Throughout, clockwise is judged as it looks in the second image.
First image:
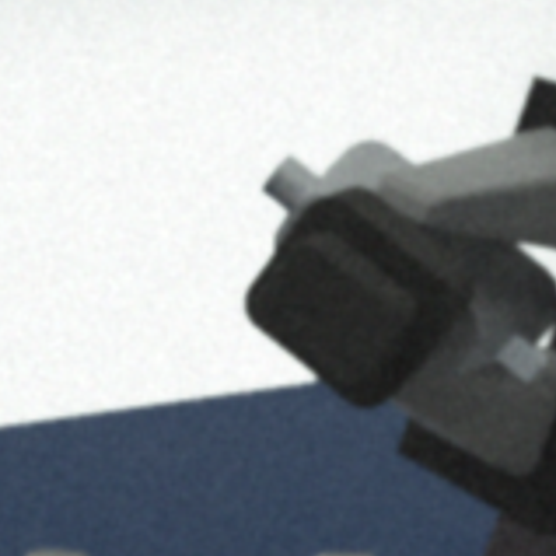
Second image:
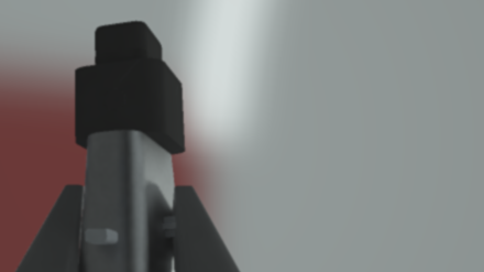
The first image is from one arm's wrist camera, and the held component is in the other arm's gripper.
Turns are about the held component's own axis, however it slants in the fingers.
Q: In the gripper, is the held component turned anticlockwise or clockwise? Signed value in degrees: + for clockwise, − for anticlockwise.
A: -17.8
